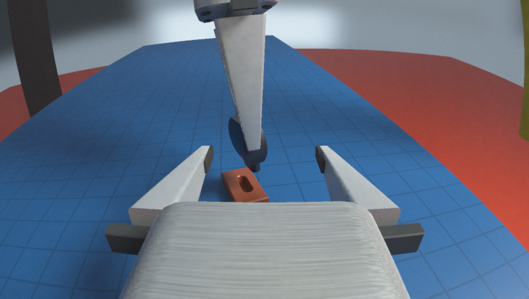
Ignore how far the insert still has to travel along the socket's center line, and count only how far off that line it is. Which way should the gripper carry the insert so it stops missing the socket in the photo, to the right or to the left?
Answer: It should carry it to the left.

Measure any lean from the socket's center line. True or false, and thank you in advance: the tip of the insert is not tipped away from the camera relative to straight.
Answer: True

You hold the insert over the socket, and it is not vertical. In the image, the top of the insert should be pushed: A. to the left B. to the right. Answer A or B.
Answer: B

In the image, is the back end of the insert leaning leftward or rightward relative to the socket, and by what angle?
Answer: Leftward, 7.9°

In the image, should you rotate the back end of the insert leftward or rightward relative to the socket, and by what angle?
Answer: Rightward, 7.9°

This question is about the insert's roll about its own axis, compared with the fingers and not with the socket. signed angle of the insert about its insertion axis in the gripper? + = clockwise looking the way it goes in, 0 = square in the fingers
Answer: -12.0°

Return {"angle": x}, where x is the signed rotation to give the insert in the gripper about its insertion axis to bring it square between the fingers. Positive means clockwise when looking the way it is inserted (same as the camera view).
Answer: {"angle": 12.0}
